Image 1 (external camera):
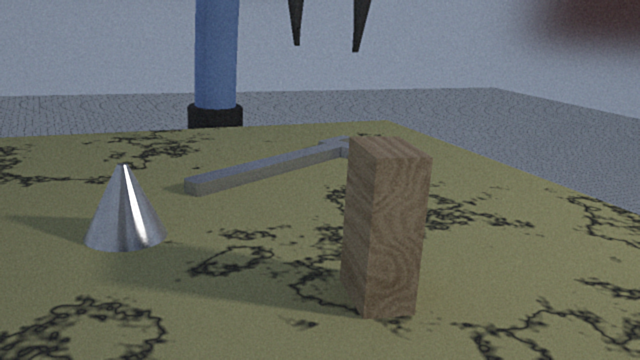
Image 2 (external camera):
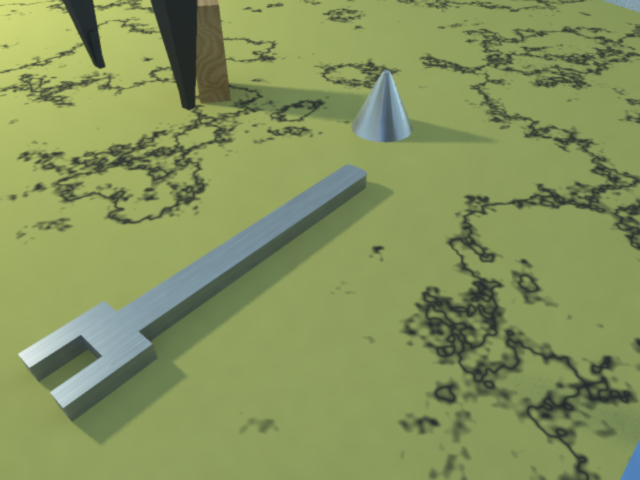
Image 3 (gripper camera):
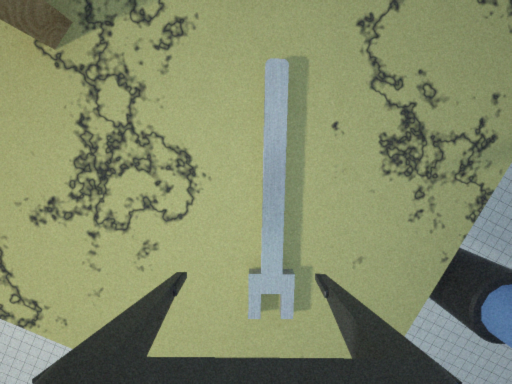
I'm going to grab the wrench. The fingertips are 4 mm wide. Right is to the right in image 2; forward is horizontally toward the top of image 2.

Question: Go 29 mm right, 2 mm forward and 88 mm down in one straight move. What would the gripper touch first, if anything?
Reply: Nothing
